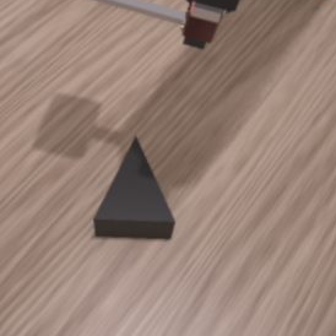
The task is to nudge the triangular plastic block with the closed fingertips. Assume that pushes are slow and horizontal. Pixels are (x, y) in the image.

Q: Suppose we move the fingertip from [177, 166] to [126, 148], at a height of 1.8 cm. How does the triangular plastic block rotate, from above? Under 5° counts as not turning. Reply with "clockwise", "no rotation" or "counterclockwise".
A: counterclockwise
